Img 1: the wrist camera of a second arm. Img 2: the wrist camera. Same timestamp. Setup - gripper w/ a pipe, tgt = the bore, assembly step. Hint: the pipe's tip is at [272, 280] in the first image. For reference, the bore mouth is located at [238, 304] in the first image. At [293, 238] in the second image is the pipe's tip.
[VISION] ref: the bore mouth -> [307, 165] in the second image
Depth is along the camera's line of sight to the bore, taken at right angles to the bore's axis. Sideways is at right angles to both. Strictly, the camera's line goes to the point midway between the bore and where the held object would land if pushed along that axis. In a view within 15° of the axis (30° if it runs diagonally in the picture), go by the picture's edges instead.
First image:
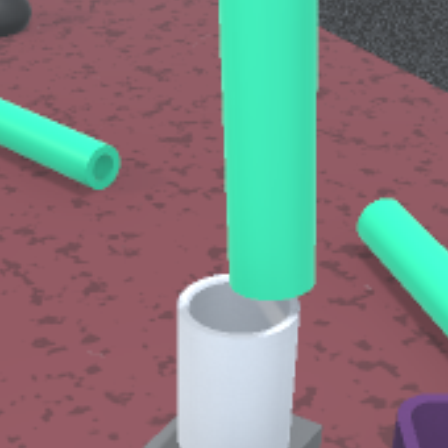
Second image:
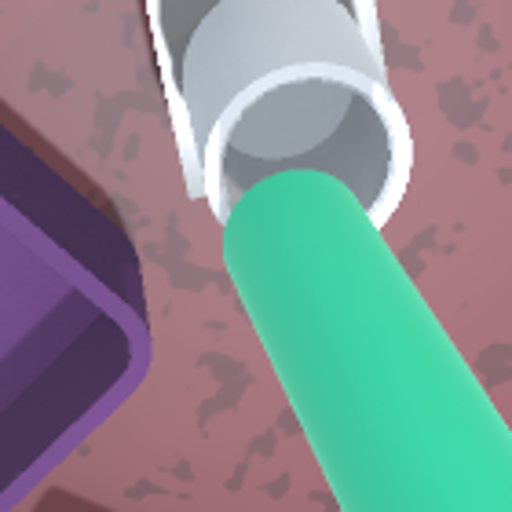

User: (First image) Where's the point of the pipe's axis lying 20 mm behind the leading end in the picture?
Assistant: [270, 164]

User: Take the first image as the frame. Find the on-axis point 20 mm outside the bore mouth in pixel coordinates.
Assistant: [242, 192]

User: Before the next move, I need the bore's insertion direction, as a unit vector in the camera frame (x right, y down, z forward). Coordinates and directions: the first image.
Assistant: [0.02, 0.80, 0.60]

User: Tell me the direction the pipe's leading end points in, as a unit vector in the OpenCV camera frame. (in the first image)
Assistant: [0.08, 0.84, 0.53]

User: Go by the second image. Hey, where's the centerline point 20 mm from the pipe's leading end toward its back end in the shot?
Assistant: [343, 326]

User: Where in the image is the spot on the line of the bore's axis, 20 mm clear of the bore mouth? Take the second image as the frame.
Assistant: [337, 246]

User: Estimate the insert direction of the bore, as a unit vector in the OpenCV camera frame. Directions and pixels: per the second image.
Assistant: [0.00, -0.54, 0.84]

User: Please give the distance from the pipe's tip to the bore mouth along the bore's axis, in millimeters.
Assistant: 2

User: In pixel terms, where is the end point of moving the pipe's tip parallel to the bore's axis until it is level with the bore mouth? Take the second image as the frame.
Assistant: [290, 229]

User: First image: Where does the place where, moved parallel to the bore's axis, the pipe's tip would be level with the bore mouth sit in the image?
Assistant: [271, 293]

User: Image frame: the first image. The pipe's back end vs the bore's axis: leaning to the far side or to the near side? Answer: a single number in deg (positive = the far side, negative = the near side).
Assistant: 4

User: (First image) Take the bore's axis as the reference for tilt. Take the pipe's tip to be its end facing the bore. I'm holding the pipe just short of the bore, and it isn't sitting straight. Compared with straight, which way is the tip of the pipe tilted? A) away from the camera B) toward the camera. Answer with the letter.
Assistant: B

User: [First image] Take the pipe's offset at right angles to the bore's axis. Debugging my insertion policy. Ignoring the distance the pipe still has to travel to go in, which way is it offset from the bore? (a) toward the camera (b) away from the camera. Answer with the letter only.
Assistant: b

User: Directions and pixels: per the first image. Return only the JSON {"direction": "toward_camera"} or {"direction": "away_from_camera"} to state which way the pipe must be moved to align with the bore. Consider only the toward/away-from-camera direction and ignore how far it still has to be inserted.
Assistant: {"direction": "toward_camera"}

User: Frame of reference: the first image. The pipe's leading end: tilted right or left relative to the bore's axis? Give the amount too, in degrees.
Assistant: 4° right

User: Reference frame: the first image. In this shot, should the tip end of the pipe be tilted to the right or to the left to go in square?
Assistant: It should be tilted to the left.
